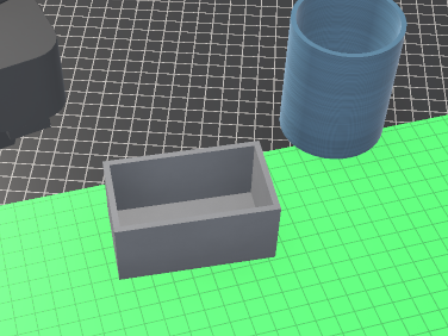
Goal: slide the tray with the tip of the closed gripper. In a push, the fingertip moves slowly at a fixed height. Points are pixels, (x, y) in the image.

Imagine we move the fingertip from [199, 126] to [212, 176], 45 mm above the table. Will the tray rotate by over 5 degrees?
Yes
